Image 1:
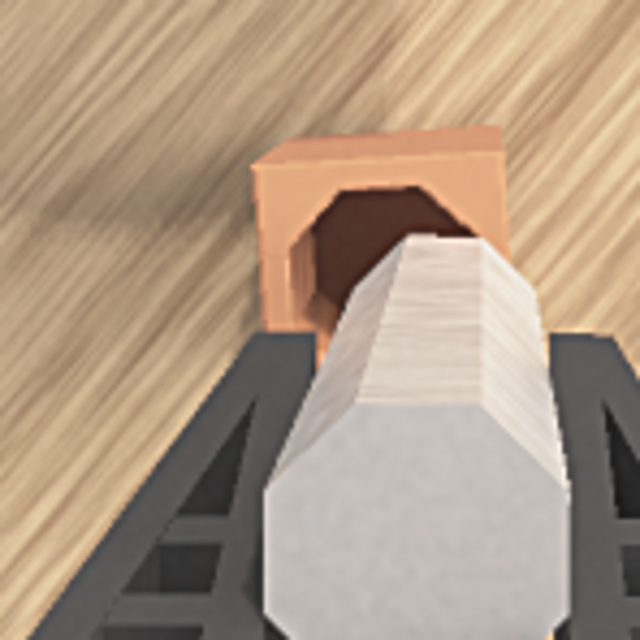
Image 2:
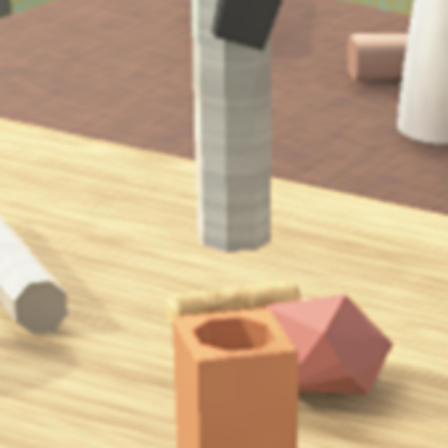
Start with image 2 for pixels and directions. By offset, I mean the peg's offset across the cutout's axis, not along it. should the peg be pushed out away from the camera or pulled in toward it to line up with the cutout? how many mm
pulled in toward the camera, 5.0 mm
